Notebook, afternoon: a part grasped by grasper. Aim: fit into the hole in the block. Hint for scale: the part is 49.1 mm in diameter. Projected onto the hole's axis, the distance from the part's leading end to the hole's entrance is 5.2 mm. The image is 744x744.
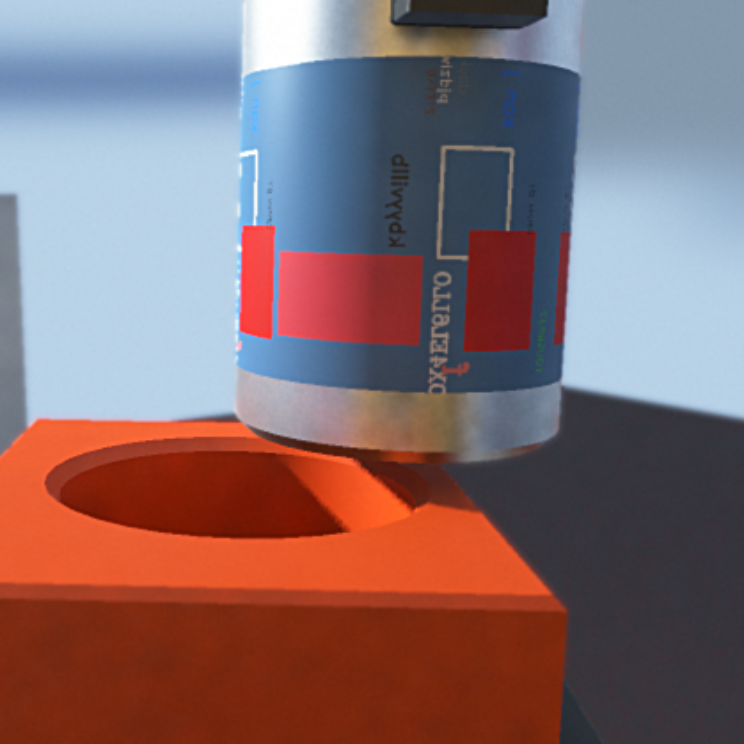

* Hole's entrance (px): (237, 478)
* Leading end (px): (391, 428)
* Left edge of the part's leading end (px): (247, 422)
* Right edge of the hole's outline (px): (415, 486)
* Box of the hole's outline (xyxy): [59, 439, 416, 533]
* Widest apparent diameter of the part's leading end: 295 px
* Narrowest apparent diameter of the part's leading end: 59 px
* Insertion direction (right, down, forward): [-0.02, 0.99, 0.13]
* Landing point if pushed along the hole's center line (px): (390, 461)
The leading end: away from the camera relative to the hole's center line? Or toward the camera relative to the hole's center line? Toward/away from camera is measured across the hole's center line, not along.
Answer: Away
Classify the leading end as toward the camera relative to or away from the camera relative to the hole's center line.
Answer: Away
